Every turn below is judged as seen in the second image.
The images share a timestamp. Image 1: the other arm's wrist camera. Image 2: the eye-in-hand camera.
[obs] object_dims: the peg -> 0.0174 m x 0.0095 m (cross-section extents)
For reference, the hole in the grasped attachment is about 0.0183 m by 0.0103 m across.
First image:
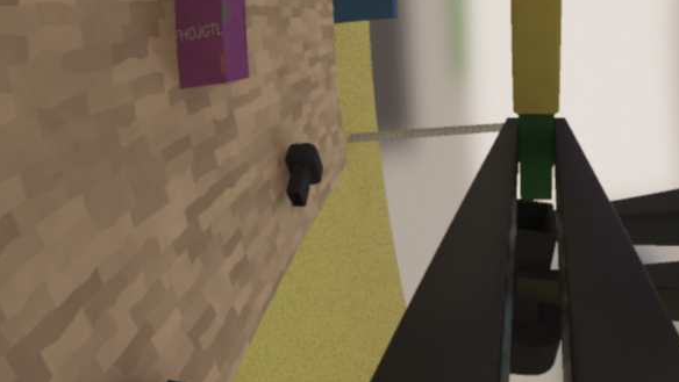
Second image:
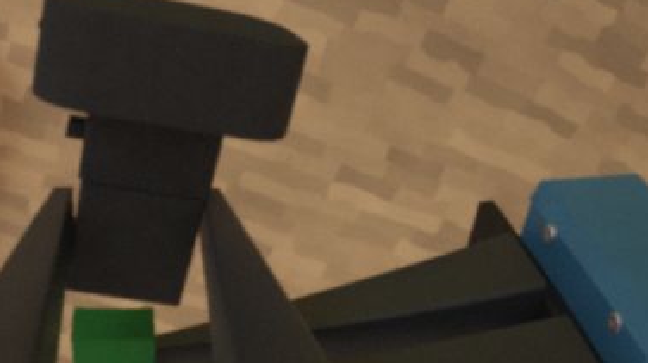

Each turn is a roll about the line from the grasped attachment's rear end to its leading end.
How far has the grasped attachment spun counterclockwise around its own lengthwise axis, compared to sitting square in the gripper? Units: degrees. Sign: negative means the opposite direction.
1
